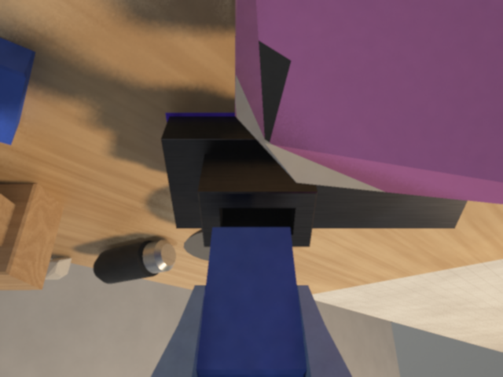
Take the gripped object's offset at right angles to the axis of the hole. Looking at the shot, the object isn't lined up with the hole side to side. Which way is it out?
Left
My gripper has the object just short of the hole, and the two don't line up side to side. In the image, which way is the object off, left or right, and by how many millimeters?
Left, 1.7 mm
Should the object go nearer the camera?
No
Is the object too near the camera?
Yes
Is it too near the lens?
Yes
